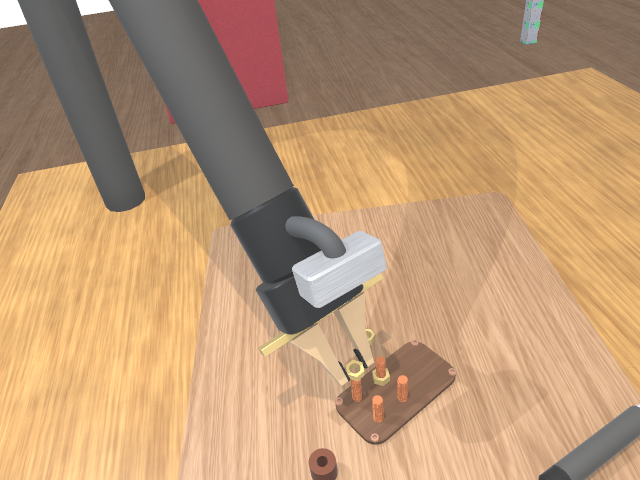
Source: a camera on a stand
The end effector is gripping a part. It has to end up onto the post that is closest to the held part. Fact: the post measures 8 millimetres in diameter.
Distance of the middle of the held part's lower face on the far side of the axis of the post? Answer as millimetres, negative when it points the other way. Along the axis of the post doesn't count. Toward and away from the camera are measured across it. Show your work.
Lower end at (355, 372), post at (355, 379)
Gap along the axis ≈ 7.2 mm
Pushed straight on, it lands at (355, 378)
Its miss has a component of 0.7 px further from the camera
Scale that way ≈ 1.1 px/mm
Offset = 0.7 / 1.1 = 0.6 mm
=> +0.6
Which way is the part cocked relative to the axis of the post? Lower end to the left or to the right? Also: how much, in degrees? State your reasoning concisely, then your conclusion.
Lower end at (355, 372)
10 mm back along its center line: (354, 366)
If it were straight, that would be at (354, 364)
The difference has a component of 0.4 px to the left
At about 1.34 px/mm, that's 0.4 / 1.34 = 0.3 mm
Its tail end leans asin(0.3 / 10) = 2° that way, so its lower end points to the right
=> Right, 2°
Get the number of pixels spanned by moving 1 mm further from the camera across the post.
1.1
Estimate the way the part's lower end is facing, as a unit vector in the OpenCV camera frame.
[0.12, 0.68, 0.72]
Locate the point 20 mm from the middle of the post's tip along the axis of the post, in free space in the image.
(354, 362)
